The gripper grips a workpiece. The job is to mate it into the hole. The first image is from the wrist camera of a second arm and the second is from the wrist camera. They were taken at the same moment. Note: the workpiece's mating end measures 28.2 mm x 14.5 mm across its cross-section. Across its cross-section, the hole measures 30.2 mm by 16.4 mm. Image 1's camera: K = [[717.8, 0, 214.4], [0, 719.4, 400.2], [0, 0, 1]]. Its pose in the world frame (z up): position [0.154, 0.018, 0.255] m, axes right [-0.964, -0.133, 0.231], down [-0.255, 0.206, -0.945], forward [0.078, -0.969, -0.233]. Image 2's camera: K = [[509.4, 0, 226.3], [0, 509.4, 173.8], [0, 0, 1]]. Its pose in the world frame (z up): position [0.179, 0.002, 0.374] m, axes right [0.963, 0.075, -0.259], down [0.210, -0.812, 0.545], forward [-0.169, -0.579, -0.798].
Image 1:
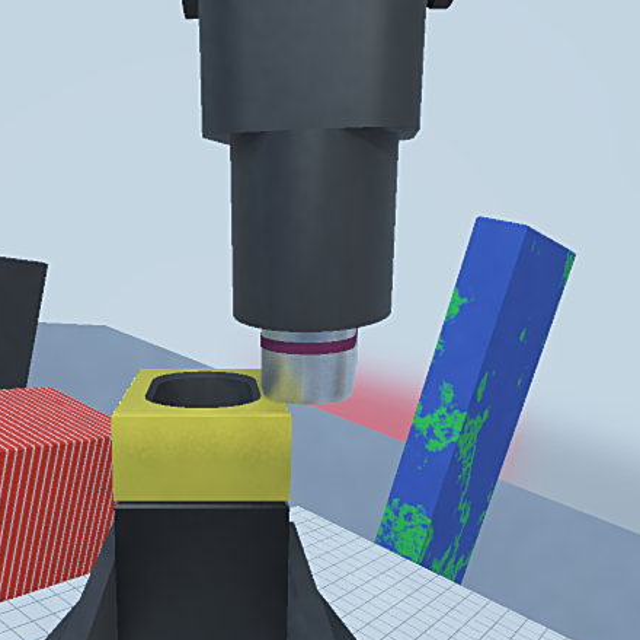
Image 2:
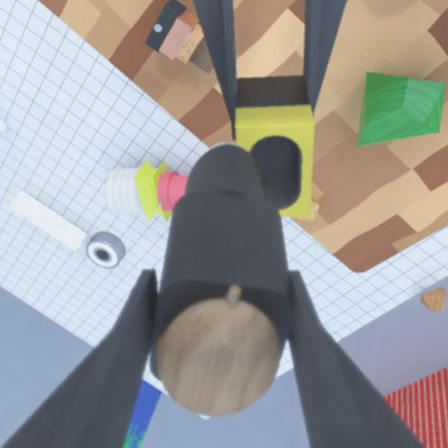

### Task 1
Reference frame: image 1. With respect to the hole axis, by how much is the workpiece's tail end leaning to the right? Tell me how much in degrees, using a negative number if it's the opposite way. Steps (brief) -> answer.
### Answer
Leading end at (310, 381)
50 mm back along its center line: (315, 50)
If it were straight, that would be at (320, 56)
The difference has a component of 6.7 px to the left
At about 6.75 px/mm, that's 6.7 / 6.75 = 1.0 mm
Its tail end leans asin(1.0 / 50) = 1° that way, so its leading end points to the right
Answer: -1
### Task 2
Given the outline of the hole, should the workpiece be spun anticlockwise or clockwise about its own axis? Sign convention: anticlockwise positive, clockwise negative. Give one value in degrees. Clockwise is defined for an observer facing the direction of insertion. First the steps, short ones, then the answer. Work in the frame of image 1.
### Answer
Across its leading end, its midline runs from (269, 380) to (353, 382)
Matched to the hole, that would run from (269, 382) to (352, 380)
So it's rolled about 12° clockwise
Answer: 12
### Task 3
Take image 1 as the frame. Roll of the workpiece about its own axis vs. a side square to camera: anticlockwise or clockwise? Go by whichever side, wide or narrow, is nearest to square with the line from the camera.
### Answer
clockwise
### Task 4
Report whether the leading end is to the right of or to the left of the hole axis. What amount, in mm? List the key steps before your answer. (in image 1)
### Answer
Leading end at (310, 381), hole at (203, 387)
Gap along the axis ≈ 1.2 mm
Pushed straight in, it lands at (310, 388)
Its miss has a component of 107.1 px to the right
Scale that way ≈ 5.99 px/mm
Offset = 107.1 / 5.99 = 17.9 mm
Answer: 17.9 mm right
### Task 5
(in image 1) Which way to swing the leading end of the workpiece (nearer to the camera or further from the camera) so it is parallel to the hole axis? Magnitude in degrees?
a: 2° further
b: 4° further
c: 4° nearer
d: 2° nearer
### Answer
c
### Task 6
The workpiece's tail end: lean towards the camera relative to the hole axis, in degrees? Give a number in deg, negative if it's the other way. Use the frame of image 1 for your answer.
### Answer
4
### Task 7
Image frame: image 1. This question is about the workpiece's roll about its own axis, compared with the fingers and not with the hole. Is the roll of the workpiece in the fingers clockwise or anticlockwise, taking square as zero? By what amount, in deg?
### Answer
9° clockwise
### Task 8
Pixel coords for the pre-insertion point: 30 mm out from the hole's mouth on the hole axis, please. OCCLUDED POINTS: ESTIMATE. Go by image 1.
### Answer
(202, 201)
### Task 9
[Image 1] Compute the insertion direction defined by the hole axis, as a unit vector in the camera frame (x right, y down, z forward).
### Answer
[0.00, 0.98, 0.21]
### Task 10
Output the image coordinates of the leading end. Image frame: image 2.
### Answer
(223, 175)
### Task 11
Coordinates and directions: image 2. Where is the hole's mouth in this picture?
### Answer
(275, 174)
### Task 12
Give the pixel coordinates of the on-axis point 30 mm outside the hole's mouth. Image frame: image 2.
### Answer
(280, 233)
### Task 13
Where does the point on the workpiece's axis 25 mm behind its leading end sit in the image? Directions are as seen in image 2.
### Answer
(222, 218)
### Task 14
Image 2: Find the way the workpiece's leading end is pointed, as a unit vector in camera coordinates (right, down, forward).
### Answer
[0.01, -0.52, 0.86]
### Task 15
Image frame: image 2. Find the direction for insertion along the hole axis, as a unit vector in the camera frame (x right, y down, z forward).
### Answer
[0.03, -0.58, 0.82]
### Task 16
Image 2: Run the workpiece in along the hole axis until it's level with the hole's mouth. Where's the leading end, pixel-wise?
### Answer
(223, 173)
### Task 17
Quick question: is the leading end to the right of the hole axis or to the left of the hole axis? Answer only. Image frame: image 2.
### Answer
left
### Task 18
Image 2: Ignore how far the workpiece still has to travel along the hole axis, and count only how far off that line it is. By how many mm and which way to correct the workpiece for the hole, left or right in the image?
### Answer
17.9 mm right
